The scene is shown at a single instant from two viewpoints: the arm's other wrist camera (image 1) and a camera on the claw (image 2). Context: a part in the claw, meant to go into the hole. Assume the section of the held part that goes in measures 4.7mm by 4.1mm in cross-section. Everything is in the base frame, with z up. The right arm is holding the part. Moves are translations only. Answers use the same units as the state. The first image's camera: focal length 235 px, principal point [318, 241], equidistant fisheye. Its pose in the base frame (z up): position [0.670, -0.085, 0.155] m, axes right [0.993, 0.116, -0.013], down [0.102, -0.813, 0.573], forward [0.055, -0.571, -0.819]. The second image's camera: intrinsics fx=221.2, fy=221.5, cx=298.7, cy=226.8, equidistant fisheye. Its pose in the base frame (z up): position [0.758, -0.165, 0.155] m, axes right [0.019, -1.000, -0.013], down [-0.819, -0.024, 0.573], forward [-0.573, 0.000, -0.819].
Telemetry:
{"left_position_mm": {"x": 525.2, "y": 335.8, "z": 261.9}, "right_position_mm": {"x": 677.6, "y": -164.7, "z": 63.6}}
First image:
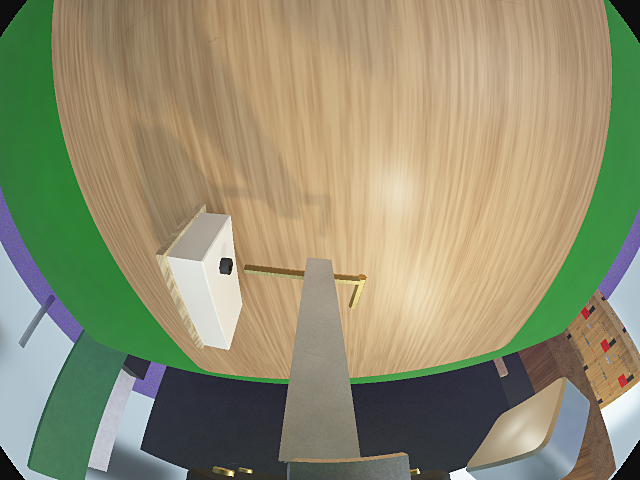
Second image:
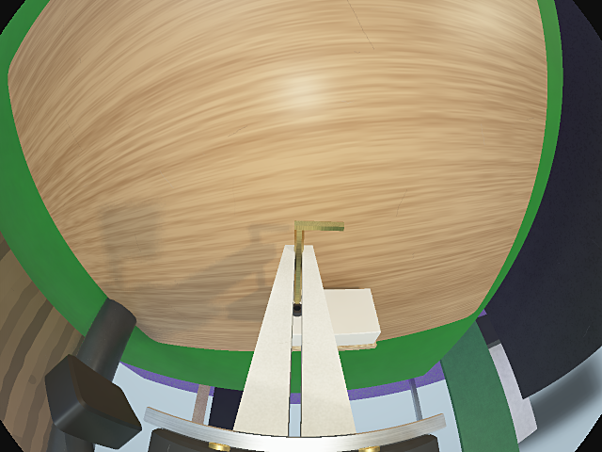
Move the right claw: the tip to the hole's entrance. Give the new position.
{"x": 669.8, "y": -164.7, "z": 63.6}
